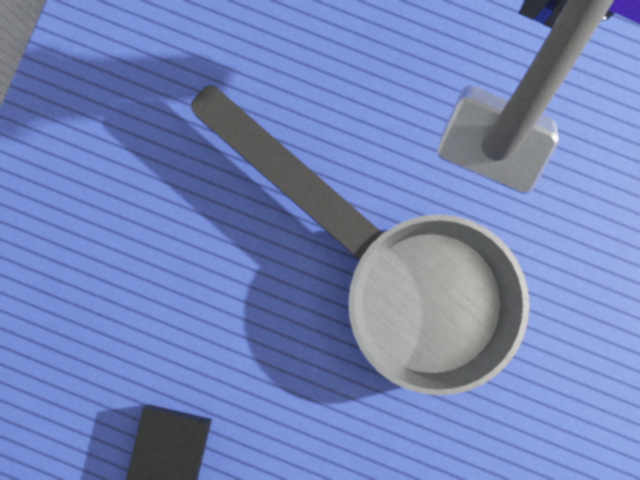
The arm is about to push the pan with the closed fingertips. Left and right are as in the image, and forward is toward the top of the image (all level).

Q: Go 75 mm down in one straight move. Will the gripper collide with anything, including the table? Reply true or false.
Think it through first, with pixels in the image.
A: Path of the gripper's tip: [544, 7] to [512, 46]
Height above the table: 113 mm to 38 mm
Nothing is in the way.
Answer: false
